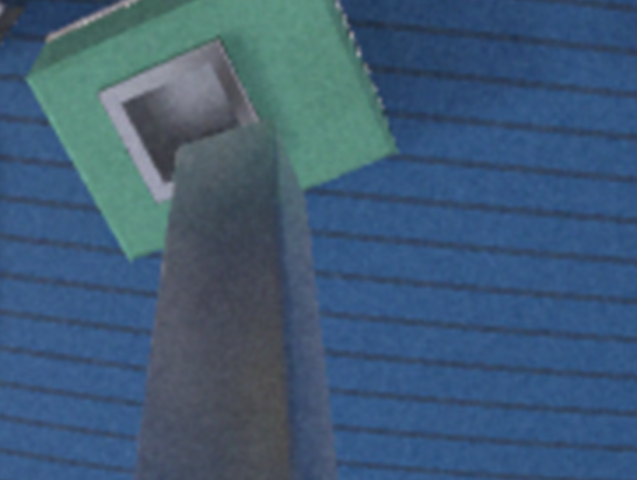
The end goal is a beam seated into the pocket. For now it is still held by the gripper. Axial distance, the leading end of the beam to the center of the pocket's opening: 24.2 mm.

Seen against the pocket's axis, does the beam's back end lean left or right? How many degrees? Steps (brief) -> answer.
Leading end at (241, 177)
50 mm back along its center line: (241, 319)
If it were straight, that would be at (241, 319)
The difference has a component of 0.0 px right
At about 6.67 px/mm, that's 0.0 / 6.67 = 0.0 mm
Its back end leans asin(0.0 / 50) = 0° that way
So: 0 degrees

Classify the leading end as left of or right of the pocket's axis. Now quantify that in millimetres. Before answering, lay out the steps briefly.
Leading end at (241, 177), pocket at (186, 125)
Gap along the axis ≈ 24.2 mm
Pushed straight in, it lands at (241, 128)
Its miss has a component of 55.5 px right
Scale that way ≈ 4.67 px/mm
Offset = 55.5 / 4.67 = 11.9 mm
So: 11.9 mm right

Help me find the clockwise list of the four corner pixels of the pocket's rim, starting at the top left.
(120, 103), (210, 63), (252, 147), (164, 184)

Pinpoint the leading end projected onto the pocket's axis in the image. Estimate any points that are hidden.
(180, 173)
